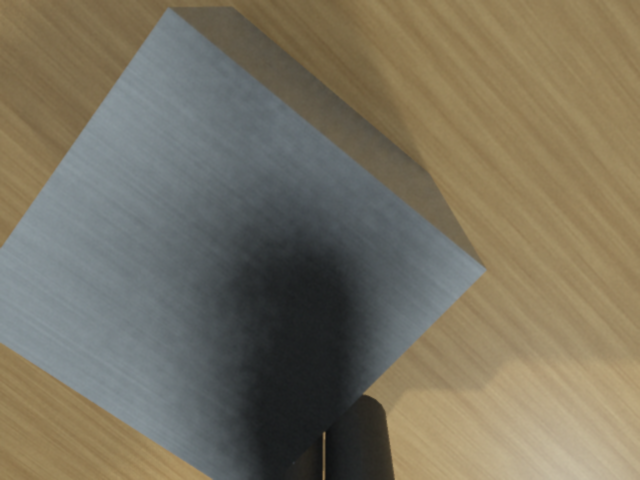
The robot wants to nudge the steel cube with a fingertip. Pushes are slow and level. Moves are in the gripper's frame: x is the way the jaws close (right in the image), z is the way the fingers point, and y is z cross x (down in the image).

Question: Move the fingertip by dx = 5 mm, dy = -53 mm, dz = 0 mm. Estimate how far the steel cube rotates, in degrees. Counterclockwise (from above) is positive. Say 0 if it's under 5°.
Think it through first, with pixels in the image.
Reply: The push goes from [324, 443] to [362, 159].
In the image, it goes mostly up.
The center of mass is at [241, 229]. Projected to the push's height, it's at [246, 214].
The push's line passes right of the center of mass.
Pushing up, right of the center of mass, turns it counterclockwise.
Answer: 36
